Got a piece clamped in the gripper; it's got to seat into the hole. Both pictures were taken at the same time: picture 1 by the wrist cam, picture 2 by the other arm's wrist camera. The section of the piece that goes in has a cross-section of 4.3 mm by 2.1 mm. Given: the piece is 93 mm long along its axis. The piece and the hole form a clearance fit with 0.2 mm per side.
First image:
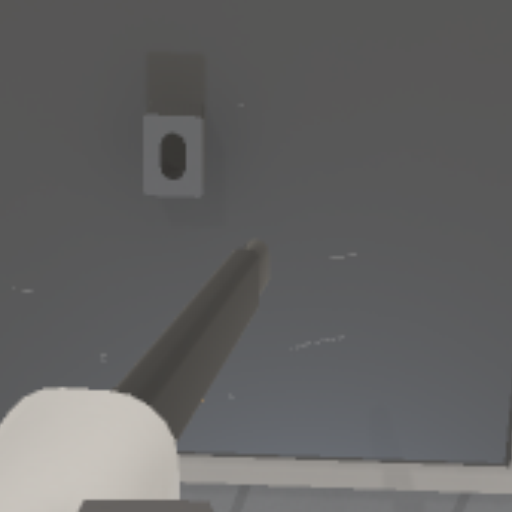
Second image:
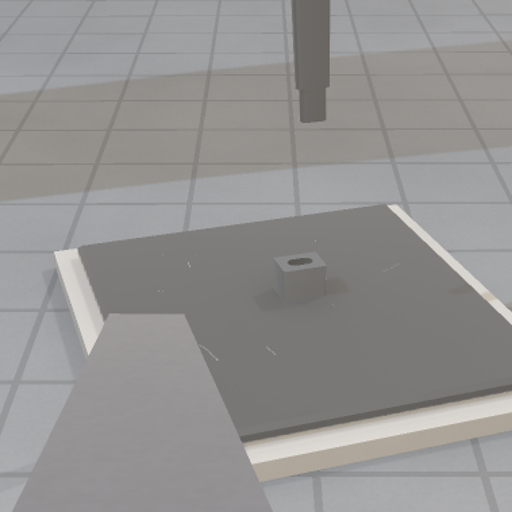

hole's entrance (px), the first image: (173, 156)
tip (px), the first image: (257, 263)
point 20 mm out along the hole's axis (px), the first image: (155, 210)
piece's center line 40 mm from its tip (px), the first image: (133, 435)
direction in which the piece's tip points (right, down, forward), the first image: [0.16, -0.44, 0.88]
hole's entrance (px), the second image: (300, 261)
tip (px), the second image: (313, 121)
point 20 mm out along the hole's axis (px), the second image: (302, 153)
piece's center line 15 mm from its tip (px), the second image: (310, 18)
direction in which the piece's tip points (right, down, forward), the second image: [0.04, 0.92, 0.40]
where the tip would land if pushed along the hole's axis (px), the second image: (308, 286)
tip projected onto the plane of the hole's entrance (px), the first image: (266, 177)

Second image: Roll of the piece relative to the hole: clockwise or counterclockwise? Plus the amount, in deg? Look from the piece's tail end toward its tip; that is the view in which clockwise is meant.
counterclockwise, 2°

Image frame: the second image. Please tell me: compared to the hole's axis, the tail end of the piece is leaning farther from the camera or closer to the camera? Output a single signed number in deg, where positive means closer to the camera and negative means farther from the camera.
-9

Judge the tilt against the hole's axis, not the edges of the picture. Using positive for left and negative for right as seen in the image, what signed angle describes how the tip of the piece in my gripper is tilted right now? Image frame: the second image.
-3°

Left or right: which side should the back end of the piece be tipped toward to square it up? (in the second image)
Right

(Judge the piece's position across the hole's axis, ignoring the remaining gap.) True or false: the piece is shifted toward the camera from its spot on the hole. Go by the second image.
True

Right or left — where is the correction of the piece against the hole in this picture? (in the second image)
Left

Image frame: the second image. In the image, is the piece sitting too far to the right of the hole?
Yes
